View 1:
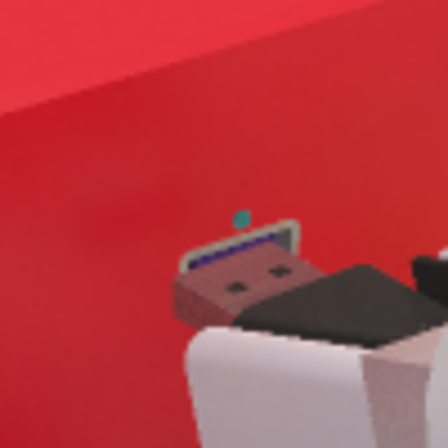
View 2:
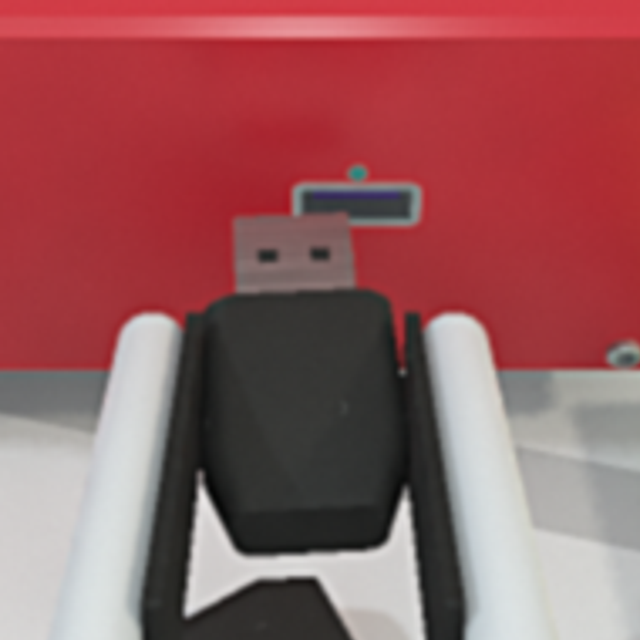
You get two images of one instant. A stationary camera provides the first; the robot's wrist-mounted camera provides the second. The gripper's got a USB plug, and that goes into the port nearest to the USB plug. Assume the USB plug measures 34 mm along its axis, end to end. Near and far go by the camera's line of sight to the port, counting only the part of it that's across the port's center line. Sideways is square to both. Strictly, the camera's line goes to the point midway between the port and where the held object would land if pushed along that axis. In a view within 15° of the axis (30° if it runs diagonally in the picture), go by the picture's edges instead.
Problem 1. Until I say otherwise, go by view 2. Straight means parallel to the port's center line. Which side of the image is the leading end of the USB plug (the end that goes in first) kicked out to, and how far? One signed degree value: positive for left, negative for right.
3°
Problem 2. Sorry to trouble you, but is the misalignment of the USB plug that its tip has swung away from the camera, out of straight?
Yes
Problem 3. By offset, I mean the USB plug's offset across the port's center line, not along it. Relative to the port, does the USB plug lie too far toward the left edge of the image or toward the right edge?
It lies too far toward the left edge.
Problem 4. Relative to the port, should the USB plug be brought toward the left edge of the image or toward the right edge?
It should be brought toward the right edge.
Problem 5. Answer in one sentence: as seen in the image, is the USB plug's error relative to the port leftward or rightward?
Its error is leftward.
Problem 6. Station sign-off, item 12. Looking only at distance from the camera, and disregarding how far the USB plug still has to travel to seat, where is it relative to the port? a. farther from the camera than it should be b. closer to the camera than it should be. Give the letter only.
b
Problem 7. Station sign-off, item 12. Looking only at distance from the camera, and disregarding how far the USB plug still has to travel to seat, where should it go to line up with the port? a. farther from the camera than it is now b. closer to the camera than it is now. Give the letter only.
a
